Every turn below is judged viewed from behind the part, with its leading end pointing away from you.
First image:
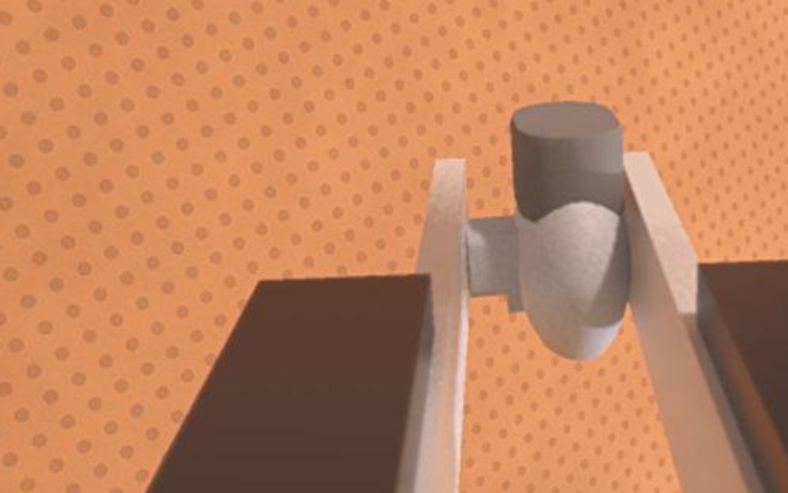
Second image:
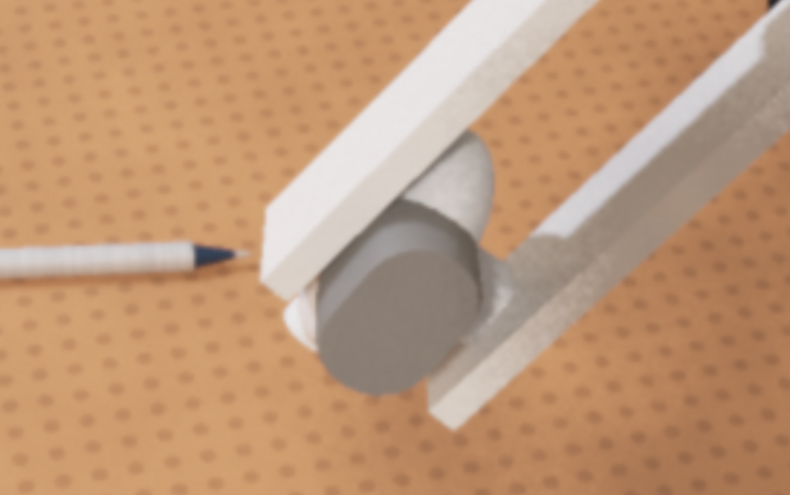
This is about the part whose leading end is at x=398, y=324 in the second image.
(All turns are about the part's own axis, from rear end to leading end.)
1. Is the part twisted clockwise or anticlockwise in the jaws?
clockwise
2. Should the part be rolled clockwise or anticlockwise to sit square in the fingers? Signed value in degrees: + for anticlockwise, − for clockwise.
+5
